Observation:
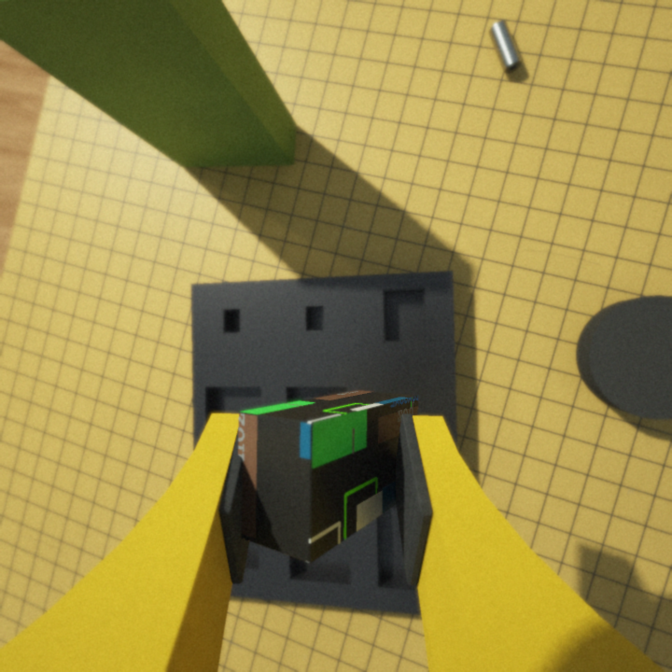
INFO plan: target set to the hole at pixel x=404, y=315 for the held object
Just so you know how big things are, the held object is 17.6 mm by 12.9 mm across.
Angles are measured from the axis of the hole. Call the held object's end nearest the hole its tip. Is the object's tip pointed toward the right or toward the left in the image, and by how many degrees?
Toward the right, 22°
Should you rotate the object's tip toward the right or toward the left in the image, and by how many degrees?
Toward the left, 22°
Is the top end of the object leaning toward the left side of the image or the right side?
Left side
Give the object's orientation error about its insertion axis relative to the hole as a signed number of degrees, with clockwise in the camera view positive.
2°
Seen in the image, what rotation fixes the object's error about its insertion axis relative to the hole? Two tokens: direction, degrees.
anticlockwise 2
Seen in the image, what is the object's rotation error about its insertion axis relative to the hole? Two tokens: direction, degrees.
clockwise 2
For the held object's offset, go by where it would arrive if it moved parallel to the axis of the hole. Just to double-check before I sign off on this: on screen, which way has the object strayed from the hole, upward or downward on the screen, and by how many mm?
Downward, 28.0 mm
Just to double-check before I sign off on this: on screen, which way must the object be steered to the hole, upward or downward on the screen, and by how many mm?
Upward, 28.0 mm
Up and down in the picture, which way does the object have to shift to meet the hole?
Up
